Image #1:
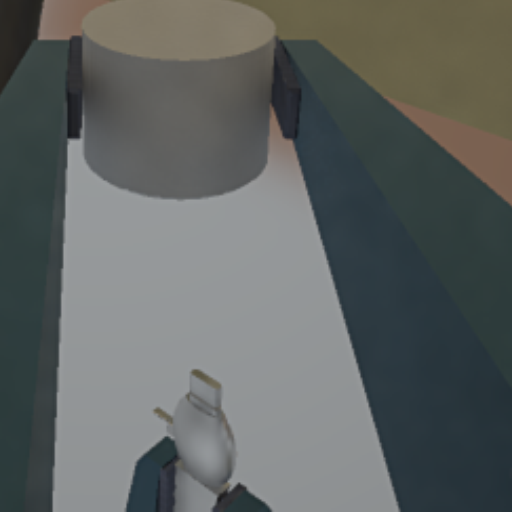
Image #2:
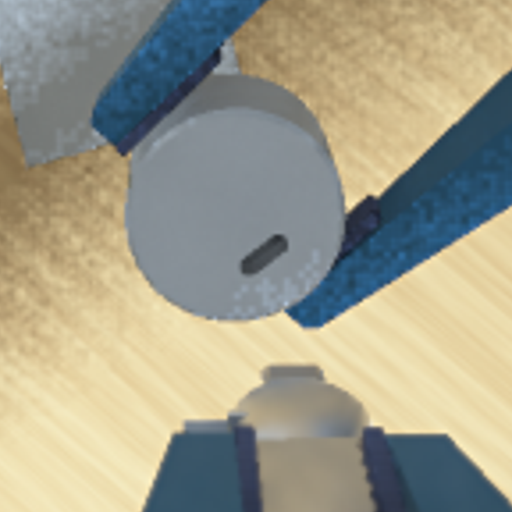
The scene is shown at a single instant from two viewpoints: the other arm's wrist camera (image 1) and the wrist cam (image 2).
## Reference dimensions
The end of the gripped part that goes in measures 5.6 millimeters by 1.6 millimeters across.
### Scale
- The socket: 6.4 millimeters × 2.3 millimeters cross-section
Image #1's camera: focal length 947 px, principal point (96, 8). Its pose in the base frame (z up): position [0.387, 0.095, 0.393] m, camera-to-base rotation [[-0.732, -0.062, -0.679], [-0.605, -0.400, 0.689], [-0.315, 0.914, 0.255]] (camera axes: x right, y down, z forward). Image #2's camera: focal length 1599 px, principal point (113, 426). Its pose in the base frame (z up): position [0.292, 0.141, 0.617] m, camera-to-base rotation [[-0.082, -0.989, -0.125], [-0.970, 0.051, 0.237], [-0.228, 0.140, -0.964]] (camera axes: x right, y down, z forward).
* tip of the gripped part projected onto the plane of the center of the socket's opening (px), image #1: (214, 156)
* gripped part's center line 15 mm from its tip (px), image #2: (303, 441)
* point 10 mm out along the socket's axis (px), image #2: (267, 284)
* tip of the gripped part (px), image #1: (206, 378)
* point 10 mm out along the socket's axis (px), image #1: (210, 217)

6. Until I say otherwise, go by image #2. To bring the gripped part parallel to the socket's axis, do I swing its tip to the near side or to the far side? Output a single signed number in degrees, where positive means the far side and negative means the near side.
0
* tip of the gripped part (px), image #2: (292, 372)

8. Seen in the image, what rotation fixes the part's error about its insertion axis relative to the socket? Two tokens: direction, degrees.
anticlockwise 38

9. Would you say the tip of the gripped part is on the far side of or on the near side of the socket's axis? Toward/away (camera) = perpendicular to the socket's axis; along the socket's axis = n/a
near side
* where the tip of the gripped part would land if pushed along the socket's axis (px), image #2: (272, 248)
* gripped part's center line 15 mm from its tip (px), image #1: (202, 459)
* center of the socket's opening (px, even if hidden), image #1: (213, 152)
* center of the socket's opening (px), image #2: (263, 255)
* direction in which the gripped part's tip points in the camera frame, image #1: [-0.01, -0.94, -0.33]
